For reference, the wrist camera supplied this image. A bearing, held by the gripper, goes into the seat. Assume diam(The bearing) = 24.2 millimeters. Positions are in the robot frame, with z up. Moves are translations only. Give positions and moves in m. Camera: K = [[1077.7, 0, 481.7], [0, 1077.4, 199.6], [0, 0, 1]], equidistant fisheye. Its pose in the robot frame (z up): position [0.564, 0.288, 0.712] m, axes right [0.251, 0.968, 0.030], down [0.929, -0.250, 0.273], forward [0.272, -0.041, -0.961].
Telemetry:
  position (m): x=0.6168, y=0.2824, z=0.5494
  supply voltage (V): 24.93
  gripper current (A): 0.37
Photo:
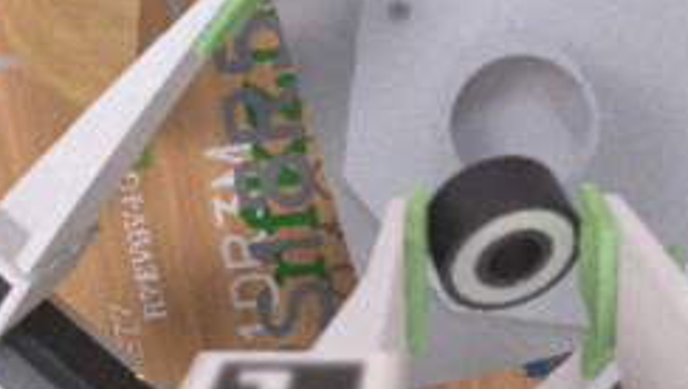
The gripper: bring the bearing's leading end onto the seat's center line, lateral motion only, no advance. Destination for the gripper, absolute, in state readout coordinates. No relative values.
x=0.6073, y=0.2909, z=0.5494
